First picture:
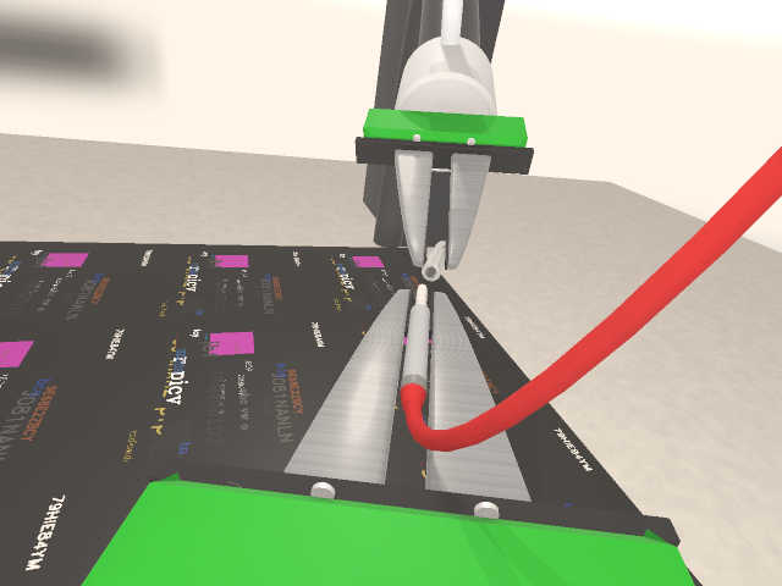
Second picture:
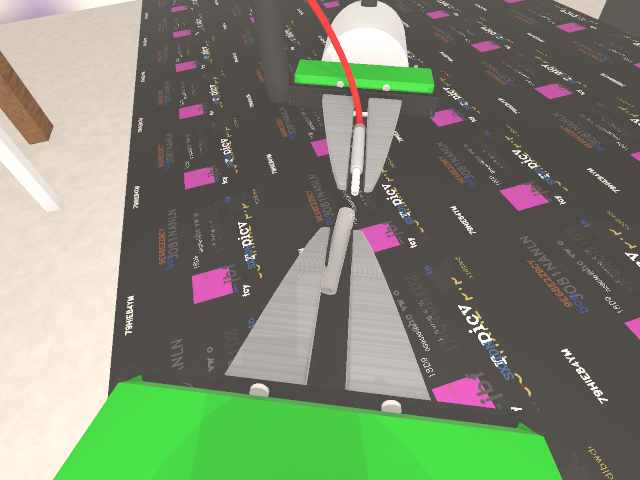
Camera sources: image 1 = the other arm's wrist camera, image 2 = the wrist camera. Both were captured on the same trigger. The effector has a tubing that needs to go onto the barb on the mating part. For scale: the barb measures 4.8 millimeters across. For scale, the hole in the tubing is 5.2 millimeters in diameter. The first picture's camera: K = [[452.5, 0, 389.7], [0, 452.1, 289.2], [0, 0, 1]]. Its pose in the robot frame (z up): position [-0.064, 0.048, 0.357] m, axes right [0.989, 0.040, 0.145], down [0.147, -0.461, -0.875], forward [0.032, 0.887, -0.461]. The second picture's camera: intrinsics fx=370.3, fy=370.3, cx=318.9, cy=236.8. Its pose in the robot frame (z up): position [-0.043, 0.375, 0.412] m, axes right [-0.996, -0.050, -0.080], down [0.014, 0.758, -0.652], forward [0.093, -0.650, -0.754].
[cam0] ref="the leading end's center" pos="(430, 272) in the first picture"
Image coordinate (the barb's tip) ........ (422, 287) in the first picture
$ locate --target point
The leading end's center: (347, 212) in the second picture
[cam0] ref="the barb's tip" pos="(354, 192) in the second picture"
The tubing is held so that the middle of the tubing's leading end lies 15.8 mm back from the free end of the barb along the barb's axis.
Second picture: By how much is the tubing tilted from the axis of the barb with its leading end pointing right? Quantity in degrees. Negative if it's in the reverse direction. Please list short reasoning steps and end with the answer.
Leading end at (347, 212)
30 mm back along its center line: (334, 259)
If it were straight, that would be at (343, 255)
The difference has a component of 8.4 px left
At about 2.07 px/mm, that's 8.4 / 2.07 = 4.1 mm
Its back end leans asin(4.1 / 30) = 8° that way, so its leading end points right
Answer: 8
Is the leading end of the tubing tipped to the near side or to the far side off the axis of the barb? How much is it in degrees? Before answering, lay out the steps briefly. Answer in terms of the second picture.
If it were straight, the tubing would be seen about 44° from end-on
It's seen about 53° from end-on
Its back end leans 53 - 44 = 9° to the far side, so its leading end points to the near side
Answer: 9° to the near side
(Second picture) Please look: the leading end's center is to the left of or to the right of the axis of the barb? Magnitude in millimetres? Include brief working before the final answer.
Leading end at (347, 212), barb at (354, 192)
Gap along the axis ≈ 15.8 mm
Pushed straight on, it lands at (349, 192)
Its miss has a component of 5.9 px left
Scale that way ≈ 1.79 px/mm
Offset = 5.9 / 1.79 = 3.3 mm
Answer: 3.3 mm left
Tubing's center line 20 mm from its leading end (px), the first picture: (436, 261)
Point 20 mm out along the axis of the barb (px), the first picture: (424, 267)
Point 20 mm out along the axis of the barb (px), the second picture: (353, 218)
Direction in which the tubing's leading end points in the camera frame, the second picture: [0.24, -0.82, 0.53]
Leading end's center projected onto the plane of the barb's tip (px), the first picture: (430, 288)
